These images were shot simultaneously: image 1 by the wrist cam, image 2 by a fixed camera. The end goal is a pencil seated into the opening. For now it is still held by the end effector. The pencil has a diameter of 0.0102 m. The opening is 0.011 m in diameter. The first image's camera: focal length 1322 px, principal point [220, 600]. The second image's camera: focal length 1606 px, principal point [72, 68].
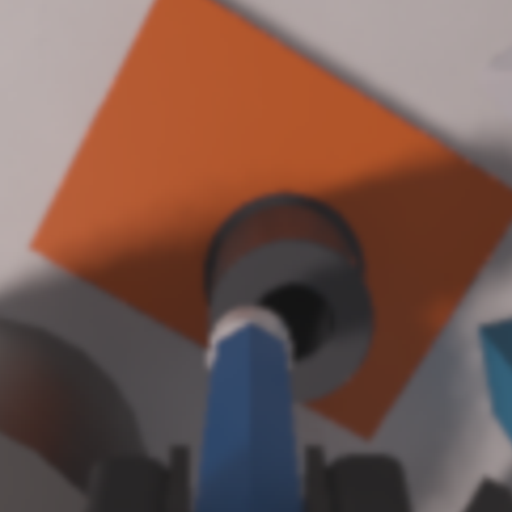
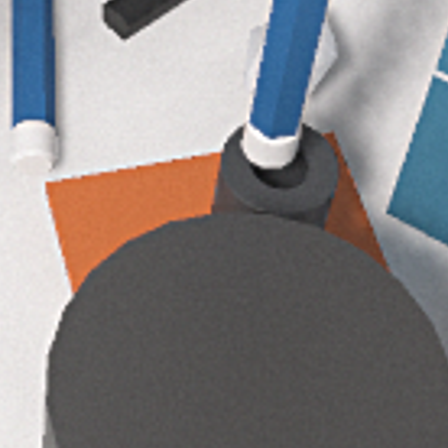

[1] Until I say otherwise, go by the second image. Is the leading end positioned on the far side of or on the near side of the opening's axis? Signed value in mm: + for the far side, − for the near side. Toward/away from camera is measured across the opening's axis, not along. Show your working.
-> Leading end at [268, 148], opening at [280, 163]
Gap along the axis ≈ 11.5 mm
Pushed straight in, it lands at [261, 182]
Its miss has a component of 22.0 px to the near side
Scale that way ≈ 4.22 px/mm
Offset = 22.0 / 4.22 = 5.2 mm
So: -5.2
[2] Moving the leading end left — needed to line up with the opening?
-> no
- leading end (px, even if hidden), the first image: [250, 344]
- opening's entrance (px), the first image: [291, 323]
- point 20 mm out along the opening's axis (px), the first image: [297, 356]
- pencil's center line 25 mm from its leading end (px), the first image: [249, 391]
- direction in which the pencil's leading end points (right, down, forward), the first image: [0.02, -0.40, 0.92]
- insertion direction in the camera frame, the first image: [0.02, -0.40, 0.92]
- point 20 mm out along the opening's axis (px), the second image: [294, 103]
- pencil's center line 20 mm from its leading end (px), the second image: [282, 84]
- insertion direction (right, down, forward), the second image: [-0.03, 0.61, 0.79]
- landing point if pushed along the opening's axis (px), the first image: [249, 326]
